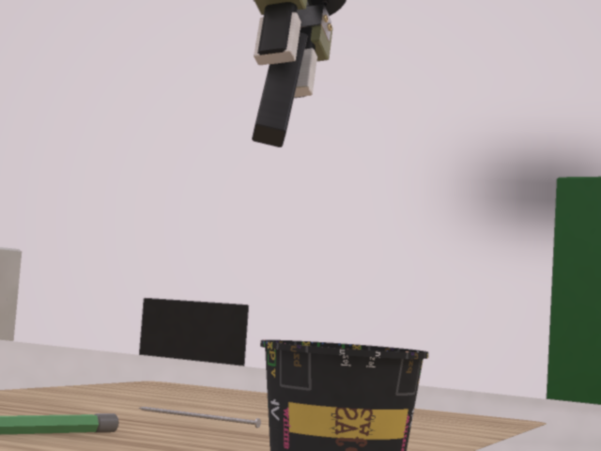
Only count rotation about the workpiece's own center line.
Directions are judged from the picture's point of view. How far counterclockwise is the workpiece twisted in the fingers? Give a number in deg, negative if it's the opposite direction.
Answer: -27.7
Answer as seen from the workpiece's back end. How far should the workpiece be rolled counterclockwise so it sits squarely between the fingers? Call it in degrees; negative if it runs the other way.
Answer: -27.7
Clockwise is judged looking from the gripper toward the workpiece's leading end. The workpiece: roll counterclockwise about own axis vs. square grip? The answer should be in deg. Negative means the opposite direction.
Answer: +27.7
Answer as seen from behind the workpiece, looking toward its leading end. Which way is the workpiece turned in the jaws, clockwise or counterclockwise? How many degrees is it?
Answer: 27.7° counterclockwise
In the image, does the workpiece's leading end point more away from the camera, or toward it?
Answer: toward
